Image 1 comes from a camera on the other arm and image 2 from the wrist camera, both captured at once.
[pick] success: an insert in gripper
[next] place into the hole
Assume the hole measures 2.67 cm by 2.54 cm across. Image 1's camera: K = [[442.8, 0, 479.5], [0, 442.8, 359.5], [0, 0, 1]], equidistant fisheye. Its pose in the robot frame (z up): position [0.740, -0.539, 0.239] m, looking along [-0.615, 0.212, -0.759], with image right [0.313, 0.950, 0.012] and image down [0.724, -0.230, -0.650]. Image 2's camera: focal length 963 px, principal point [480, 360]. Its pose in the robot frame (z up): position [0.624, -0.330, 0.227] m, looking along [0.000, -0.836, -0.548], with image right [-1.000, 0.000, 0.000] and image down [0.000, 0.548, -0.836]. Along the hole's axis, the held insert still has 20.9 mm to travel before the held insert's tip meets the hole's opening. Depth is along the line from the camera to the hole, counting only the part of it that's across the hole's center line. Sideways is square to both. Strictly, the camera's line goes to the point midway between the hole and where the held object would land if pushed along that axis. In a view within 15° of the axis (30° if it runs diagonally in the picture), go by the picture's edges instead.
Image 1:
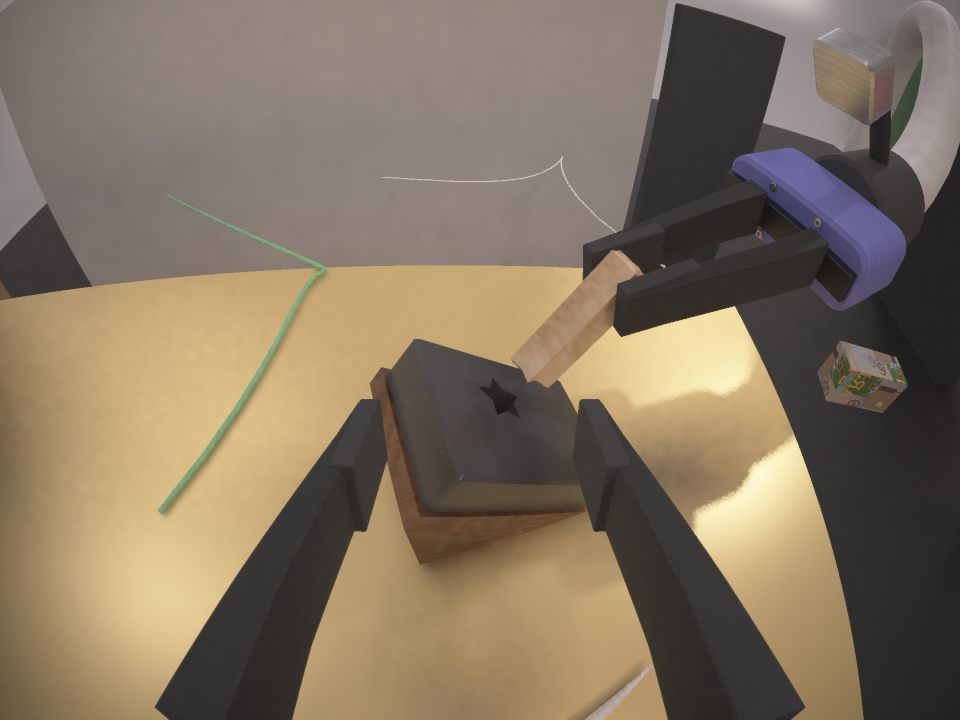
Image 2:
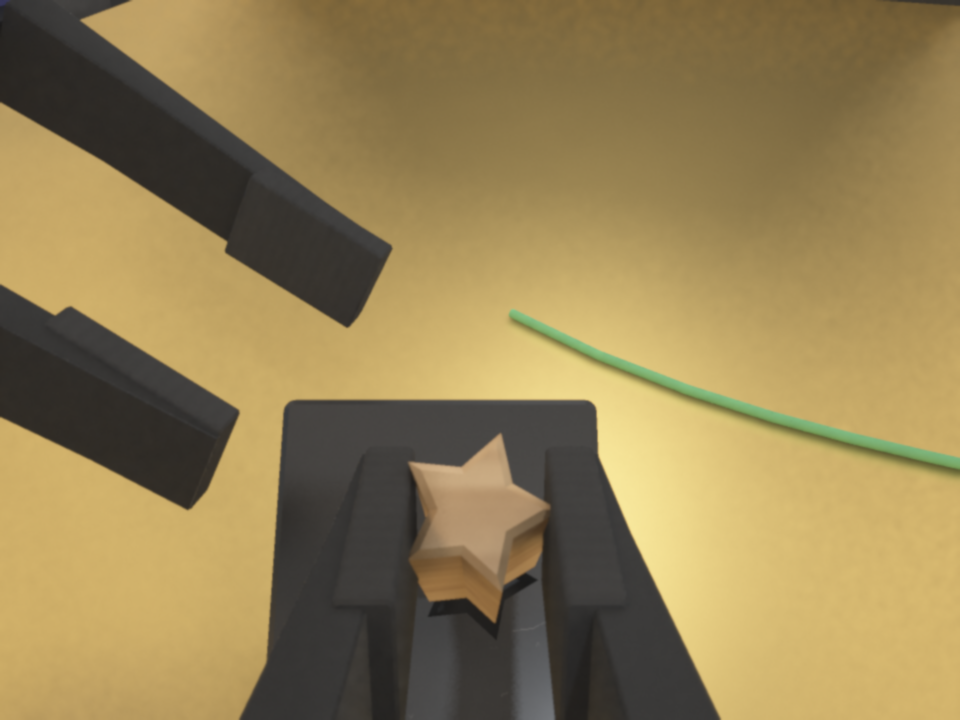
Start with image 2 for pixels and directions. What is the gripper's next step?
It's lined up and straight, so guide it straight in.

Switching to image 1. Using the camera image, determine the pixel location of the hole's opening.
[501, 398]

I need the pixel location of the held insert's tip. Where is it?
[528, 371]

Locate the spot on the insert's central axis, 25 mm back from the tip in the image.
[564, 334]

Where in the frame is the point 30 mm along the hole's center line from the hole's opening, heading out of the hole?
[541, 358]

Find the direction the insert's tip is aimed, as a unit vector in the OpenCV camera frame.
[-0.59, 0.65, 0.47]

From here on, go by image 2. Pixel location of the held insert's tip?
[476, 567]

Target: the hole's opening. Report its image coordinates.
[477, 580]

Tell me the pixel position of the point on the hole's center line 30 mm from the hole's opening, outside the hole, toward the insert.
[476, 564]

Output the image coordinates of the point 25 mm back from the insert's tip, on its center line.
[476, 550]

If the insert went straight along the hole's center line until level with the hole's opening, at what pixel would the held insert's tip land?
[477, 577]

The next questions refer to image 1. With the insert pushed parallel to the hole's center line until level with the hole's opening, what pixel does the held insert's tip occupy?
[501, 398]
